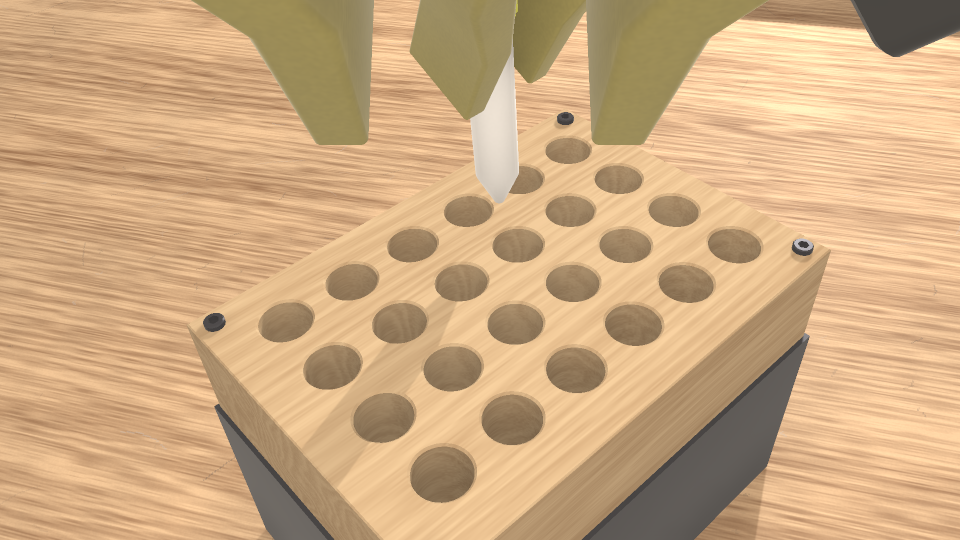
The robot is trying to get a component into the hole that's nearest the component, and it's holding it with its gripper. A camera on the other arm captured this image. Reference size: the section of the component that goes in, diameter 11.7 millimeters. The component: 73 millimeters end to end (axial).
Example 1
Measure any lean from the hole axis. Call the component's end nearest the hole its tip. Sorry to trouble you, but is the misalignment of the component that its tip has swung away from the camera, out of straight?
Yes

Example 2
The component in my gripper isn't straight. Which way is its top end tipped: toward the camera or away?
Toward the camera.

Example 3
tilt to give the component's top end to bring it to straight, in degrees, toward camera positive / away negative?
-5°

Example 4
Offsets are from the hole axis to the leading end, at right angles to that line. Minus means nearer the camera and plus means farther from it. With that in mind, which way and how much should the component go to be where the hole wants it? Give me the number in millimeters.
-5.1 mm

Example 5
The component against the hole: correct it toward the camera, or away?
toward the camera

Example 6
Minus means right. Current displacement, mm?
4.7 mm

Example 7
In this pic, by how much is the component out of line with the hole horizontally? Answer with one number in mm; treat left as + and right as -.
+4.7 mm
